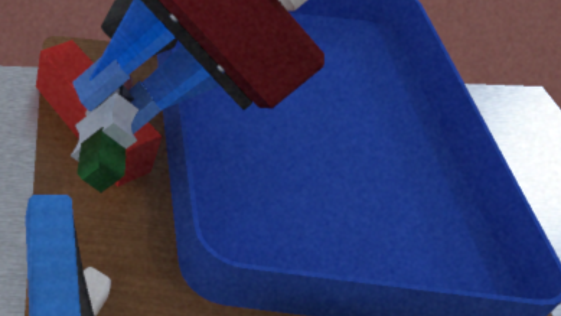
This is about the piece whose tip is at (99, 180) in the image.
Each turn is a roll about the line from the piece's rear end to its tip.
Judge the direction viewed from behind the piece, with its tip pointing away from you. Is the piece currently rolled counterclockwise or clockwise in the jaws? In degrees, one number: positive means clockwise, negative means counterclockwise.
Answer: +7.7
